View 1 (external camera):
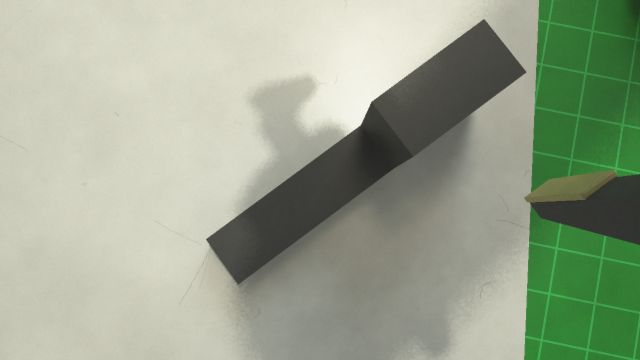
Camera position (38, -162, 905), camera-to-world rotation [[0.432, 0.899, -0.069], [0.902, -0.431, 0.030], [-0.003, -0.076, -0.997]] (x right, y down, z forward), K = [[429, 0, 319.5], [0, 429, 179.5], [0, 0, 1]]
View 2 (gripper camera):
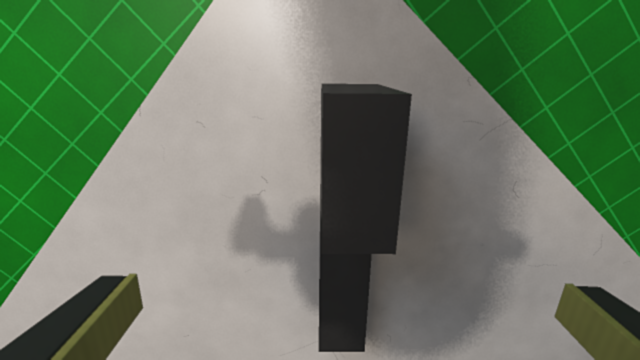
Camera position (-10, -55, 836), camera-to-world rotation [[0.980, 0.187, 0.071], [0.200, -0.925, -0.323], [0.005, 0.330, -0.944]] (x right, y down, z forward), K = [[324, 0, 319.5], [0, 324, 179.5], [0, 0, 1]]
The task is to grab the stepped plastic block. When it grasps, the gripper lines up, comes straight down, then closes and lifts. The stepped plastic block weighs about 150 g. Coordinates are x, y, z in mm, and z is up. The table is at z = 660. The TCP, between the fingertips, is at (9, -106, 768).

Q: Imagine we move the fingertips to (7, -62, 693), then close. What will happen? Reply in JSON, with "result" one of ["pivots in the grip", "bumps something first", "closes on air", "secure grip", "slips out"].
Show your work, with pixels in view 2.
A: Open fingertips: (231, 88) and (476, 96)
Their height above the table: 33 mm
Way in: clear.
The fingers overlap it by 32 mm from their tips.
Width at the pads: 29 mm
Once gripped, the pads press on it head-on.
Weight: about 150 g
Center of mass: (349, 199), 53 mm horizontally from the middle of where it's gripped
The pads can hold that.
Answer: {"result": "secure grip"}
